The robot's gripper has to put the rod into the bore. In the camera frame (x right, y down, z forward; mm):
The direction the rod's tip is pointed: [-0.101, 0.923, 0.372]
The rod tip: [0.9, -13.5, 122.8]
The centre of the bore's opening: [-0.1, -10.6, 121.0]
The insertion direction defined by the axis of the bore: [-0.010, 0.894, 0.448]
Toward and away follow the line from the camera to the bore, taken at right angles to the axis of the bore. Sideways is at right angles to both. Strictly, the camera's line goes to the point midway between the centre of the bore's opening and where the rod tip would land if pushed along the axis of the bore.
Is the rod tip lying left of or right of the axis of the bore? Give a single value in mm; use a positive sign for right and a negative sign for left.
0.9

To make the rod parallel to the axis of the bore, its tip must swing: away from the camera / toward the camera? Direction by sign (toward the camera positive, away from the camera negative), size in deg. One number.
-5

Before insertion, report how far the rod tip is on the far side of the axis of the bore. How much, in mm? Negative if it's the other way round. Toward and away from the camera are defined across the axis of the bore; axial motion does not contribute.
2.9

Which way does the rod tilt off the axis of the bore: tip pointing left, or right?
left
